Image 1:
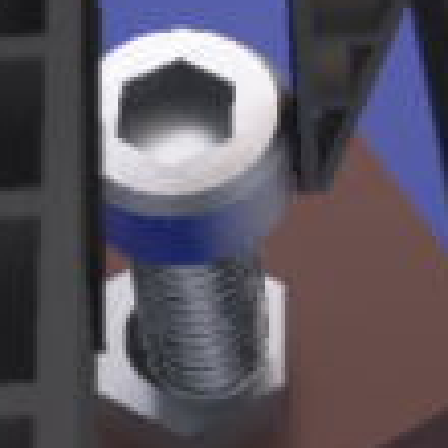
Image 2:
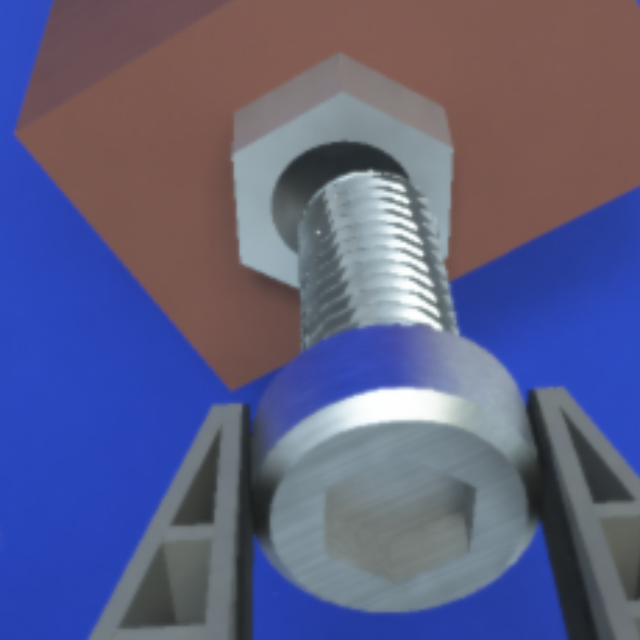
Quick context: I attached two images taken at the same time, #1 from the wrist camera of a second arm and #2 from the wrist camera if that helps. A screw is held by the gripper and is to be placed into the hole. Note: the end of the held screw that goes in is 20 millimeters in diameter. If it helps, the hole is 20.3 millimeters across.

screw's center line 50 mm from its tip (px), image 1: (182, 160)
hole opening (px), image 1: (187, 334)
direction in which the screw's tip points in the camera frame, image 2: [-0.05, -0.63, 0.77]
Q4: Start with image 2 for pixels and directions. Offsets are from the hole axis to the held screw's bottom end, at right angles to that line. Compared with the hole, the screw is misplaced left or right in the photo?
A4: Right
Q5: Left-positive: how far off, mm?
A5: -3.0 mm
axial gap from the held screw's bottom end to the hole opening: 1.5 mm
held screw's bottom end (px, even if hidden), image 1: (207, 347)
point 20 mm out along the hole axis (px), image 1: (177, 270)
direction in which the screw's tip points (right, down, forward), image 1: [0.07, 0.65, 0.75]
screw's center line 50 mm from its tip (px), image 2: (391, 453)
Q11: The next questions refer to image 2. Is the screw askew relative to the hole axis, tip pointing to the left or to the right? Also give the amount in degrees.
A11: 0.0°
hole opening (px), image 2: (343, 207)
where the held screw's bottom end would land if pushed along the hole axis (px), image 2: (366, 225)
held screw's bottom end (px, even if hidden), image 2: (367, 230)
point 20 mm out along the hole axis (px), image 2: (350, 288)
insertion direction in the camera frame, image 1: [0.07, 0.62, 0.78]
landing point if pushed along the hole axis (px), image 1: (208, 351)
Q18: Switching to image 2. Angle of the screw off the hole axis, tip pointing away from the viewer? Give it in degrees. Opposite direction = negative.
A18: 2.5
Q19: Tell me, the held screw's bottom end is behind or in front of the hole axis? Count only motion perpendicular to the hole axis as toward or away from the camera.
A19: behind
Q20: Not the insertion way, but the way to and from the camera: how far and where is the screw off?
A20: 3.3 mm too far from the camera
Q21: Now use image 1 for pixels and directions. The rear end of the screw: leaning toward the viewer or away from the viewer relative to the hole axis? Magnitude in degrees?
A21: away, 2.5°
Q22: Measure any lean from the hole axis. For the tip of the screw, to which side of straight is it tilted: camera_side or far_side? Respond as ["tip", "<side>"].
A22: ["tip", "camera_side"]
